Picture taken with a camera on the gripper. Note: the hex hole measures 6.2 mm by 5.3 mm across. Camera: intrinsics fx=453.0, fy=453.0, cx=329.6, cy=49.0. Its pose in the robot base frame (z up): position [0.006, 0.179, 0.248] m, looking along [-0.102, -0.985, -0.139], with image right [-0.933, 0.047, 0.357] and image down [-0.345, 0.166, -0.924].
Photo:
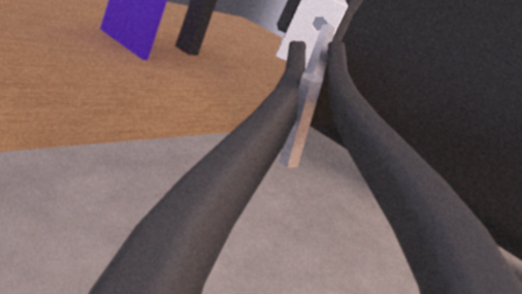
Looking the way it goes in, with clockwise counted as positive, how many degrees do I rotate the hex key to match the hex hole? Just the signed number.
+10
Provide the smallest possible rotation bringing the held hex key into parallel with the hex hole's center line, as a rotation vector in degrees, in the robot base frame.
[5, 0, 4]
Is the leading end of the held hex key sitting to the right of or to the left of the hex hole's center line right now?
right
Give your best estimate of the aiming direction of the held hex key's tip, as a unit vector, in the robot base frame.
[-0.07, -0.99, 0.15]
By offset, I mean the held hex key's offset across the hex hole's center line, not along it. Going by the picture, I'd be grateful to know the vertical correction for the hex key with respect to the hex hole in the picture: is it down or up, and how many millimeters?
Up, 0.7 mm
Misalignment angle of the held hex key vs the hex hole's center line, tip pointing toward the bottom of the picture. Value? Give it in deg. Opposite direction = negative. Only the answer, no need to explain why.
-3
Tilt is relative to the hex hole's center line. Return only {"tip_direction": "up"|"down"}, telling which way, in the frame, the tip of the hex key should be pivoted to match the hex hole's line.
{"tip_direction": "down"}
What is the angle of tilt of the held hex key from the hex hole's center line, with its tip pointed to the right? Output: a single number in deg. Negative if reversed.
+5
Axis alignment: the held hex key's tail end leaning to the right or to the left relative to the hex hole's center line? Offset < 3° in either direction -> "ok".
left
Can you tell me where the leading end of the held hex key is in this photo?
(327, 30)
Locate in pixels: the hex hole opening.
(319, 23)
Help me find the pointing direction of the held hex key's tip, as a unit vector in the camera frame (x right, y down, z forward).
[0.07, -0.28, 0.96]
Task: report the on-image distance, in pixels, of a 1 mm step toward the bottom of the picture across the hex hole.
2.6
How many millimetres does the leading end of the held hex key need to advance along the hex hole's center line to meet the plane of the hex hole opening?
Hard to tell when looking along the axis: roughly 5 to 23 mm. A side view would help.
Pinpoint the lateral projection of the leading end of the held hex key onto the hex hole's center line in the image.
(319, 28)
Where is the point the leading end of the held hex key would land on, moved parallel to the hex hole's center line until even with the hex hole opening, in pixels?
(327, 25)
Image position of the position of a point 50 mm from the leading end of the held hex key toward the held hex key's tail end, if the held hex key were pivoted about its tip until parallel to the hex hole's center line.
(331, 65)
